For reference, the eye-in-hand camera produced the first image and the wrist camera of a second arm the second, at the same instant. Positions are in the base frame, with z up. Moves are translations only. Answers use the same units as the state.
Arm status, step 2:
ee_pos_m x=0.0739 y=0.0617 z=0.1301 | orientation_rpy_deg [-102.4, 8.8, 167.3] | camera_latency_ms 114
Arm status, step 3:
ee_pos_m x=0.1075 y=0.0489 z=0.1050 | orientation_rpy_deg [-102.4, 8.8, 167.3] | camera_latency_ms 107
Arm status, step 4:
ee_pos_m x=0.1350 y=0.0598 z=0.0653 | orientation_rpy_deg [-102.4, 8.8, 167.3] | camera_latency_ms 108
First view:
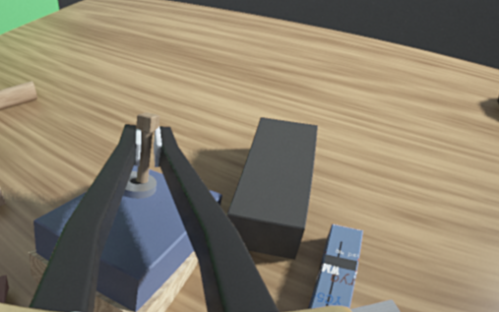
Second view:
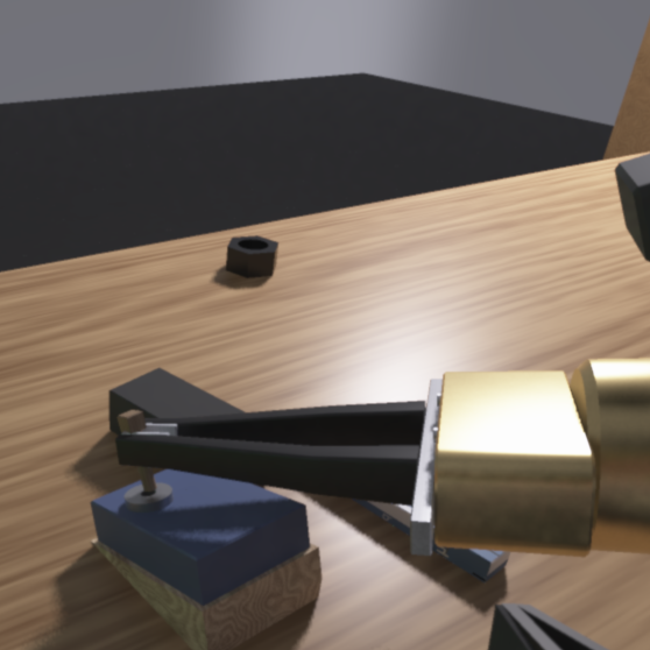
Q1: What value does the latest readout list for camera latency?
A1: 108 ms

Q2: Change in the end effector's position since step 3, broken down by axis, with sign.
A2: x=0.0275 y=0.0109 z=-0.0397
